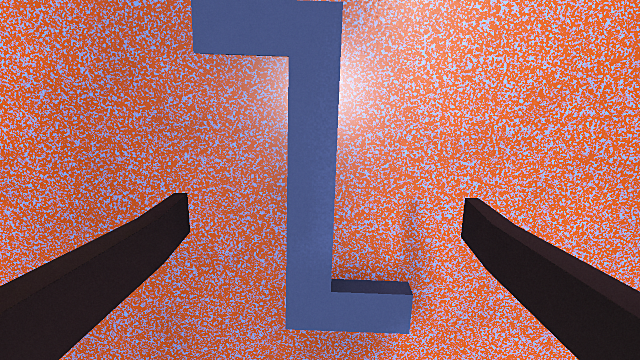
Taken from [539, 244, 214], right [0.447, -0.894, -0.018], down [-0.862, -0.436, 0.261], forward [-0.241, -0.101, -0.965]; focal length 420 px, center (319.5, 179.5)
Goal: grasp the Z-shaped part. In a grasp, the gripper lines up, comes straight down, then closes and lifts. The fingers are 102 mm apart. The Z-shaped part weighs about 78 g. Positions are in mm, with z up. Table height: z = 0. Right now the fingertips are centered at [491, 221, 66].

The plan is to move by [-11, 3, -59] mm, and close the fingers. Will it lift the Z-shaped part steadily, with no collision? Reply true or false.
true

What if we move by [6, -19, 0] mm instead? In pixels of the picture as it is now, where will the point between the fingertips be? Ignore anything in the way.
[377, 224]

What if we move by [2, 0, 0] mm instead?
[326, 211]
